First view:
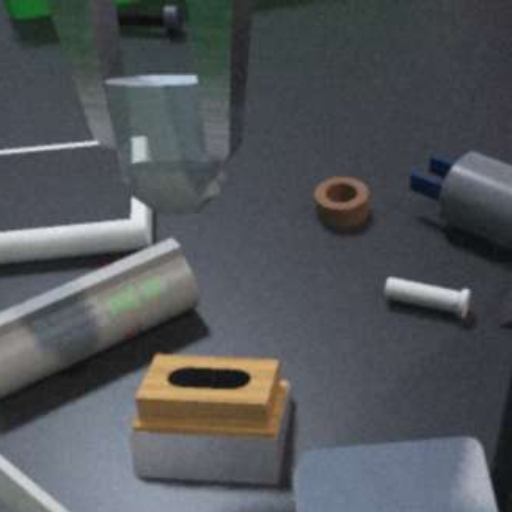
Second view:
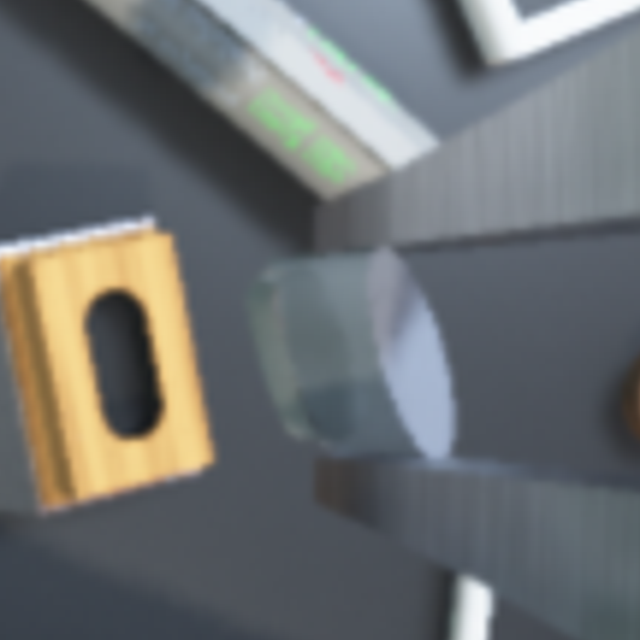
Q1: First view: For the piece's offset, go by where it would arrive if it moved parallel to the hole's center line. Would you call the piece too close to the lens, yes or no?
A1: Yes
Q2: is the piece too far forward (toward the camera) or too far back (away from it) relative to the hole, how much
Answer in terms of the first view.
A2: too far forward, 2.0 mm
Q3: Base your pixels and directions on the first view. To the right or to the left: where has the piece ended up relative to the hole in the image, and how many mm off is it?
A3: To the left, 2.6 mm
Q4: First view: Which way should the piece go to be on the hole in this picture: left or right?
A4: right
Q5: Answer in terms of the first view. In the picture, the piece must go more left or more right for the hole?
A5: More right
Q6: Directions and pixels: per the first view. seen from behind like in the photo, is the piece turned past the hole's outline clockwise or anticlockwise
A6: anticlockwise
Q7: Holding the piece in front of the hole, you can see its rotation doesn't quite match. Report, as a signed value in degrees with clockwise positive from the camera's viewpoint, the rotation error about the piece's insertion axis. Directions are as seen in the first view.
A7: -8.8 degrees
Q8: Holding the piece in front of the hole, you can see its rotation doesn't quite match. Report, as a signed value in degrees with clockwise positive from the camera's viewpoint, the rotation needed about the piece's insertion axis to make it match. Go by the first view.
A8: +8.8 degrees
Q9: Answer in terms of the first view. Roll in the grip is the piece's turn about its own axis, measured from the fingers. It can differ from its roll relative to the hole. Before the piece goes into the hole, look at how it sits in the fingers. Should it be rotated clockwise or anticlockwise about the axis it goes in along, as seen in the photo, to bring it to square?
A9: It should be rotated clockwise.
